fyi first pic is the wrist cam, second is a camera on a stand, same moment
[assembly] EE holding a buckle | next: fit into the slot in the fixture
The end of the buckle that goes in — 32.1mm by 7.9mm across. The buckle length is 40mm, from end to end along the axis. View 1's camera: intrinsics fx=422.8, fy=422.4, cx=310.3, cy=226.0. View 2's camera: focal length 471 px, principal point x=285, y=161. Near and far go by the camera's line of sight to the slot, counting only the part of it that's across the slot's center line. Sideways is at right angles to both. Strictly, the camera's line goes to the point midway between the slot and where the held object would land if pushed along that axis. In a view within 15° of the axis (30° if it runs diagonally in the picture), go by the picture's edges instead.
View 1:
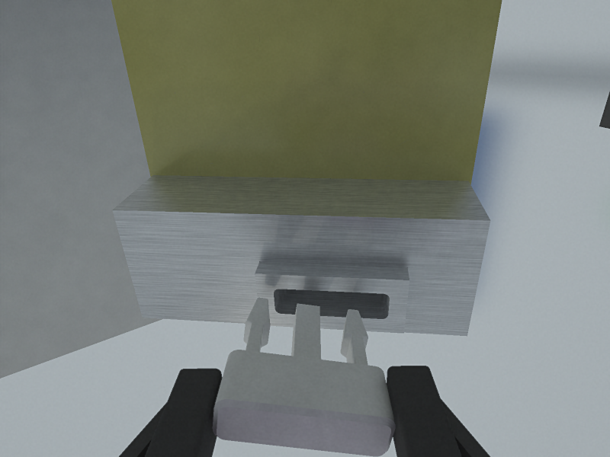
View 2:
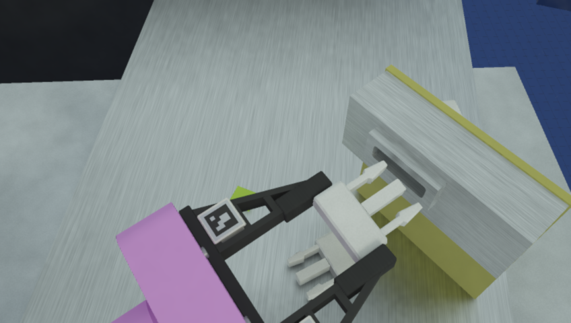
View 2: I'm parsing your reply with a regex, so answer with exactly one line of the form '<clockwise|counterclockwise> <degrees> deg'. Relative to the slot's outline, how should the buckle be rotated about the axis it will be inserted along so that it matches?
counterclockwise 9.7 deg
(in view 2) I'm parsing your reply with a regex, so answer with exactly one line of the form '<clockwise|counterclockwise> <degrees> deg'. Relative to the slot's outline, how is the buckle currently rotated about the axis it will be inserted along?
clockwise 9.7 deg
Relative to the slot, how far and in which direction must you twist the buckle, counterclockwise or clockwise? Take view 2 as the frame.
Twist it 9.7° counterclockwise.
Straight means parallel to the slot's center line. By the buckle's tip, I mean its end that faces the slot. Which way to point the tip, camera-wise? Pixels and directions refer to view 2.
Away from the camera.
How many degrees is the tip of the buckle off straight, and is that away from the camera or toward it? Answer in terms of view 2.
7.1°, toward the camera
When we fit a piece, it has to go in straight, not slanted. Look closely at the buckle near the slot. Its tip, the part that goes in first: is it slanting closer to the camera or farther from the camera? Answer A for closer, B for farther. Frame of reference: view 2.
A
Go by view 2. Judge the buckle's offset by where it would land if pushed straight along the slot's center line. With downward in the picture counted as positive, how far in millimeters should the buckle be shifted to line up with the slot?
-6.2 mm
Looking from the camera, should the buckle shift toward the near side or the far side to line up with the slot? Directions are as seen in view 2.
Far side
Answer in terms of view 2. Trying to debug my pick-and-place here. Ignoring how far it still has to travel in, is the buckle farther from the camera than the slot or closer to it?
Closer
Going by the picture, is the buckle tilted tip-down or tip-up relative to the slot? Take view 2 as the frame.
tip-down
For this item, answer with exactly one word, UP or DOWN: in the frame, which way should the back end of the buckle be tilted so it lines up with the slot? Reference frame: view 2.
DOWN
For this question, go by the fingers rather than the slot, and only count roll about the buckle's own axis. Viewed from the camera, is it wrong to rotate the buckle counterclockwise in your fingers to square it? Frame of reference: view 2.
No
